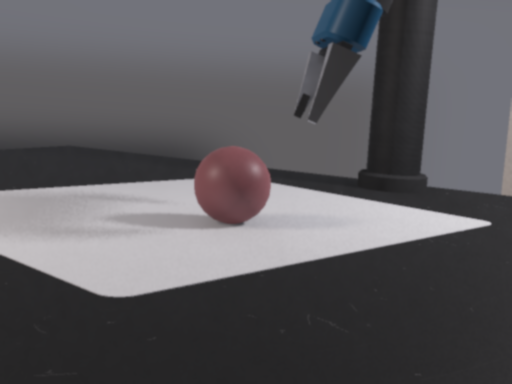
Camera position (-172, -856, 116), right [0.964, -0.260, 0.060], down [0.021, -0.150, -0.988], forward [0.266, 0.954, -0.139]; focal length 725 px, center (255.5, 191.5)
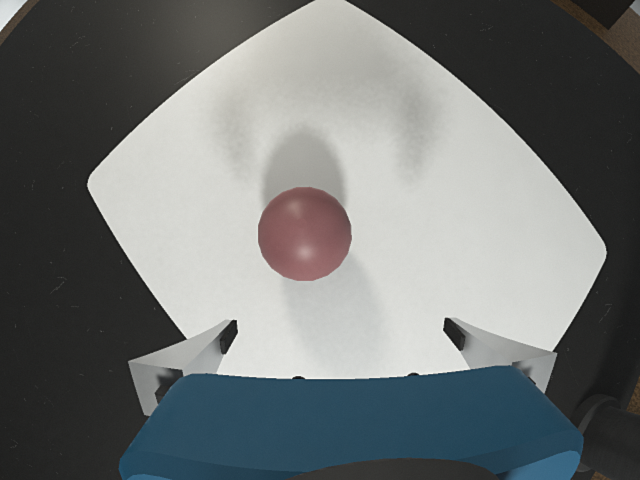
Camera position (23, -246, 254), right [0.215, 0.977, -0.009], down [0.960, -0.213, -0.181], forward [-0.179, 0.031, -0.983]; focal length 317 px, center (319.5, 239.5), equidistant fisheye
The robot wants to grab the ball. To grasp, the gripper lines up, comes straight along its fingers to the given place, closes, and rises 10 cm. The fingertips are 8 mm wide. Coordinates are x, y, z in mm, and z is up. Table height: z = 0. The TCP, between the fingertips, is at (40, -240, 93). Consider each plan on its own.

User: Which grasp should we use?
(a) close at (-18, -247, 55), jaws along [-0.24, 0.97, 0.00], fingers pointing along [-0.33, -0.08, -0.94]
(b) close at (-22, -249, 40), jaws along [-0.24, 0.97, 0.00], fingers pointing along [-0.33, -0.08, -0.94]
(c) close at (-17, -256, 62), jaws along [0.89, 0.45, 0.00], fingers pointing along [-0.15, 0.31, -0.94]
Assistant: (b)

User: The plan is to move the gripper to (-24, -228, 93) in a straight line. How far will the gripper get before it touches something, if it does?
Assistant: All the way

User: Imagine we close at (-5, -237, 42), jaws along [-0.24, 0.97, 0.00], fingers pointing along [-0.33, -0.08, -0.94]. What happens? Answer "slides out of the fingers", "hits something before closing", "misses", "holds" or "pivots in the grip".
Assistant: slides out of the fingers
